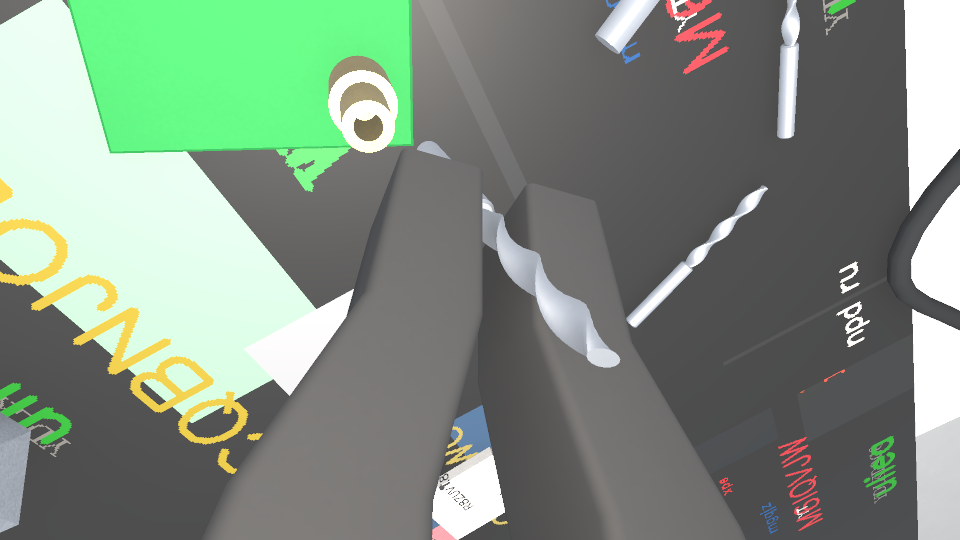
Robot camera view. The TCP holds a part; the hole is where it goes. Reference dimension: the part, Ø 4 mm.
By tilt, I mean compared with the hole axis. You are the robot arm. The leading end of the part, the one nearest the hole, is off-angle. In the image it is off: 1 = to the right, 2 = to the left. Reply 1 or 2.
2
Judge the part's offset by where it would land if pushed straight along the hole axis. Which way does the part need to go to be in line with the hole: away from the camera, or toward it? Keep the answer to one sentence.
It needs to go toward the camera.
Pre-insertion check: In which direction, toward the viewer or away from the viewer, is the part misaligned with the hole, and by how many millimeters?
Away from the viewer, 5.0 mm
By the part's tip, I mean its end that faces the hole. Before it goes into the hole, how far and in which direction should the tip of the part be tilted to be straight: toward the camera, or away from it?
4° away from the camera
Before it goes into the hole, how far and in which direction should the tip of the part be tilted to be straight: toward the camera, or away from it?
4° away from the camera
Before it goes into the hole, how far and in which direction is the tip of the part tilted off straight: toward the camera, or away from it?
4° toward the camera
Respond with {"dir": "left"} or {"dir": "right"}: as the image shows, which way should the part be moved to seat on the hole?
{"dir": "left"}
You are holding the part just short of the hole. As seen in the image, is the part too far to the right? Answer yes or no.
Yes
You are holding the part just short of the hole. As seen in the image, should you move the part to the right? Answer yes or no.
No
